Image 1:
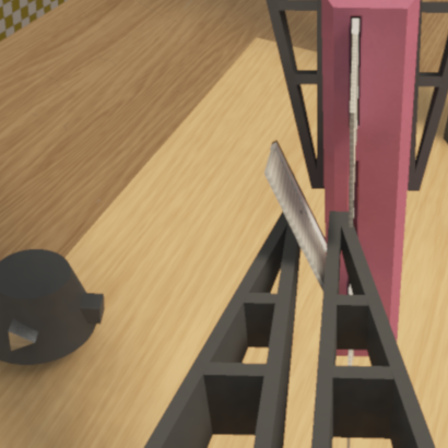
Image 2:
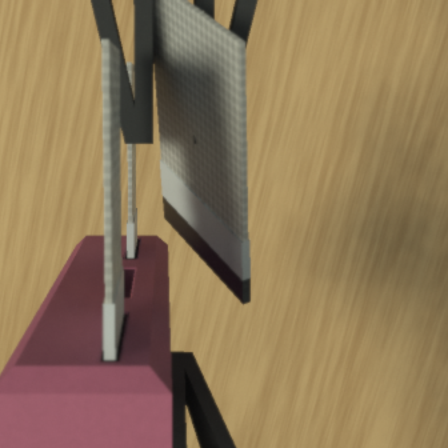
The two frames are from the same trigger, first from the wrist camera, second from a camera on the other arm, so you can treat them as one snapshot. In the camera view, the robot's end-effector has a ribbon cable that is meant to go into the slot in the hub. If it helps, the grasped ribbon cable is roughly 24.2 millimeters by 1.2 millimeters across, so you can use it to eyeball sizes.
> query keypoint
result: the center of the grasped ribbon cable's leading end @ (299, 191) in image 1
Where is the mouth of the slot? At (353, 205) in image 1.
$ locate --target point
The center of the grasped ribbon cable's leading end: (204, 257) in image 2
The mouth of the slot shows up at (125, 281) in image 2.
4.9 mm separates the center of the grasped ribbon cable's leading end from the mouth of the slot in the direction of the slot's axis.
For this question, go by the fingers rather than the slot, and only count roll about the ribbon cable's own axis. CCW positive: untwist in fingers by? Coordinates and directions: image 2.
-26°
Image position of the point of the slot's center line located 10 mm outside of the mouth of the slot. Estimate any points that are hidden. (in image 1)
(352, 235)
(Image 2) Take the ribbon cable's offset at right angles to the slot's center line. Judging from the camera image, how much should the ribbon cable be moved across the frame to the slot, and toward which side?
12 mm toward the left
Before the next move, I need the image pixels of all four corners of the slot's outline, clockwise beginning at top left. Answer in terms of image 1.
(348, 161), (358, 161), (357, 247), (348, 247)
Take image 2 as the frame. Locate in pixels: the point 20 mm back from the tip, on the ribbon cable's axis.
(198, 131)
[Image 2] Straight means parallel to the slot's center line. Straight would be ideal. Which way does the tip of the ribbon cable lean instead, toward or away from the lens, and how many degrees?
Away from the lens, 27°
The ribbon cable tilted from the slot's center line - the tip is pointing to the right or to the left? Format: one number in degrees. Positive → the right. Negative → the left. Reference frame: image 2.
4
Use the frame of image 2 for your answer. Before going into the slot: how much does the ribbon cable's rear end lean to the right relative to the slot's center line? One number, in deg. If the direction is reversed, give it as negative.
-4
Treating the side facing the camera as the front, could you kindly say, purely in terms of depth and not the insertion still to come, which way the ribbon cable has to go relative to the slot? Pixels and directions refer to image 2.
Toward the back
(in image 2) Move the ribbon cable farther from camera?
Yes
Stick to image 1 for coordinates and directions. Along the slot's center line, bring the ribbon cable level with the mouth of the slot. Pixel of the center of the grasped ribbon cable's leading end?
(300, 177)
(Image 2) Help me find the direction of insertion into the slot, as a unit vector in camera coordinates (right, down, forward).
[0.00, 0.97, 0.23]
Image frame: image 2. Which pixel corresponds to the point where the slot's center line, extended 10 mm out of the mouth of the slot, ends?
(125, 215)
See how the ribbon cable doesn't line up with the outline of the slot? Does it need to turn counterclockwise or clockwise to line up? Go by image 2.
clockwise
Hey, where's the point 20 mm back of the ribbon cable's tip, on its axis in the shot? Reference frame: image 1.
(298, 212)
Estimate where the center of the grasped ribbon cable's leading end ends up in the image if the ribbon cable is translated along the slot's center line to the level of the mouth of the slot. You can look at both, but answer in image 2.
(204, 291)
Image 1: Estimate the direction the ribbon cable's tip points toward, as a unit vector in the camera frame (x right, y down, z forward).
[-0.05, -0.21, 0.98]
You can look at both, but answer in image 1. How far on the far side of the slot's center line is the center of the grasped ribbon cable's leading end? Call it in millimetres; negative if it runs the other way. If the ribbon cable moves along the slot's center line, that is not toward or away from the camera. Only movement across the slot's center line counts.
-7
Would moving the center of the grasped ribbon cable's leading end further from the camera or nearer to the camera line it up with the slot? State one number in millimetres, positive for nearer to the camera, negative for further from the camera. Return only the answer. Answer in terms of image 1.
-7
